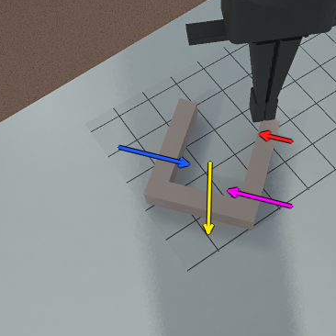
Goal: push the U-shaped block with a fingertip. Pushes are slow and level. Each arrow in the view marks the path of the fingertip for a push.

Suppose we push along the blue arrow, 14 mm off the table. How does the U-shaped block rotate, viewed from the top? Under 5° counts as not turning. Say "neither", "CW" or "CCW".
neither
